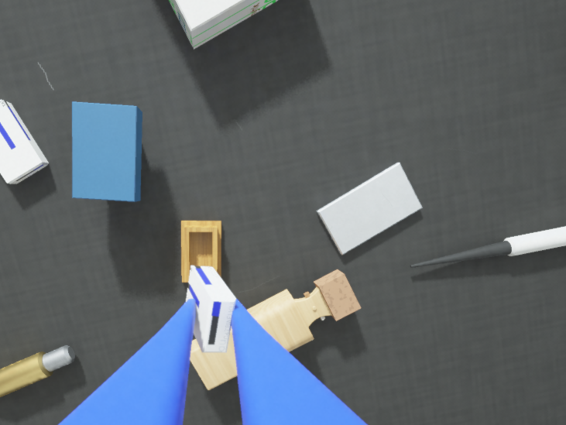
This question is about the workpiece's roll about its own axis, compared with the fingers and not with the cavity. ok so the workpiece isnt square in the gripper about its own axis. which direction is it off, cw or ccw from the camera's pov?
cw

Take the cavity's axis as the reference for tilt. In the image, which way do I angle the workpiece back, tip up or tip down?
Tip down

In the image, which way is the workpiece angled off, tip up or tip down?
Tip up

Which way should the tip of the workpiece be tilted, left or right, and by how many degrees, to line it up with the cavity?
Right, 14 degrees

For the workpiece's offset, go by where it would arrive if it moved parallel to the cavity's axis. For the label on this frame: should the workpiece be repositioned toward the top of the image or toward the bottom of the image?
Top

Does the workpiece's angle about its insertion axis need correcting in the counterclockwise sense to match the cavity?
Yes.

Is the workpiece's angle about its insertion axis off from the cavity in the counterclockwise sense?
No.

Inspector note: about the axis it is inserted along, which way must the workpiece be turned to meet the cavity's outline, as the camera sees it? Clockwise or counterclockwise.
counterclockwise
